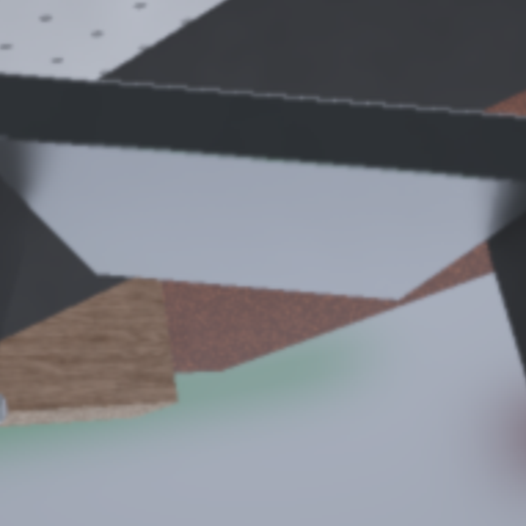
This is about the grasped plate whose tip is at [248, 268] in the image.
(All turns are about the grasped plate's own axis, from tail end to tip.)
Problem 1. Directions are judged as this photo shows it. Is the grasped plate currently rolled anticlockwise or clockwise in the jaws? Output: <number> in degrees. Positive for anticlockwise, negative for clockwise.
-5

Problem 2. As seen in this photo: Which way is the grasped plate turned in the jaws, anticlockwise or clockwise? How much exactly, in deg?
Clockwise, 5 degrees

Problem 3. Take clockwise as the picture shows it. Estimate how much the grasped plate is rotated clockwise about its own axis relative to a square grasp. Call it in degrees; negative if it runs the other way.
+5

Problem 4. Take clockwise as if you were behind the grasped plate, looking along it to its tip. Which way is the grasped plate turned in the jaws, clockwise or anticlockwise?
Clockwise
